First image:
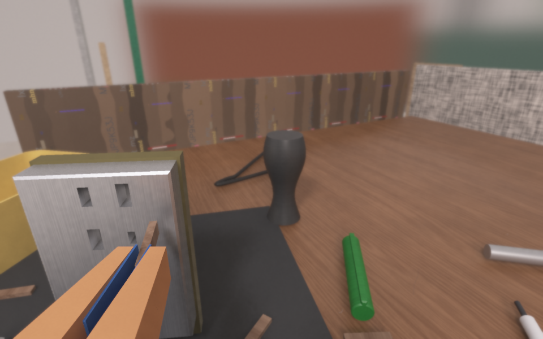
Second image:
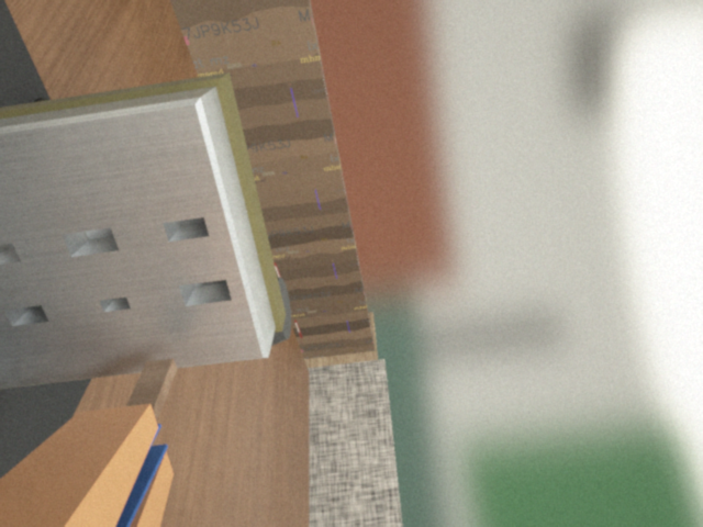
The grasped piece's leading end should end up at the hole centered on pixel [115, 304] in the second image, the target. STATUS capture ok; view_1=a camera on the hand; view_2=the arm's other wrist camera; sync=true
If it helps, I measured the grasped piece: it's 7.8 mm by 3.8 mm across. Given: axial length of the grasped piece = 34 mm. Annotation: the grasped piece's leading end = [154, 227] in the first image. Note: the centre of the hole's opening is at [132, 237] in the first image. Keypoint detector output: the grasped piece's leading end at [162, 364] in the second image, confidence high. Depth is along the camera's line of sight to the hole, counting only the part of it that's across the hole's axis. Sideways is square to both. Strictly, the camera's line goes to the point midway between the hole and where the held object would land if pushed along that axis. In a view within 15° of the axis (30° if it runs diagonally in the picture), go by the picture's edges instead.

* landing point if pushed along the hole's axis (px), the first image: [158, 217]
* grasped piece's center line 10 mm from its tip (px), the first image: [151, 238]

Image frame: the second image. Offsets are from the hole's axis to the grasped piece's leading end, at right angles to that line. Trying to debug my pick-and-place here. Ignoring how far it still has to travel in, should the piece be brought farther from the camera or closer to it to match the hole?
Closer

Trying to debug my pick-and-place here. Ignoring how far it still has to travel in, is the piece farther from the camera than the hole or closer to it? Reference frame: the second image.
Farther
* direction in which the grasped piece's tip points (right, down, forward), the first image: [-0.18, -0.36, 0.91]
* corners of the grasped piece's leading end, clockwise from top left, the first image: [149, 221], [157, 220], [159, 233], [151, 233]
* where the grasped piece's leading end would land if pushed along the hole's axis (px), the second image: [171, 345]
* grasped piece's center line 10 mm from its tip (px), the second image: [151, 389]

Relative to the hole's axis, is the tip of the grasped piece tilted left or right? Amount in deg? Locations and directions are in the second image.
left, 4 degrees

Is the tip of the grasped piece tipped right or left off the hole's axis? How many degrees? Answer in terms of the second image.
left, 4 degrees
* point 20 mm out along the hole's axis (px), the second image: [84, 345]
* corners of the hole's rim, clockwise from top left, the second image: [99, 300], [126, 296], [130, 308], [104, 312]
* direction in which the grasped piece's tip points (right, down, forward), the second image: [-0.01, -0.53, 0.85]
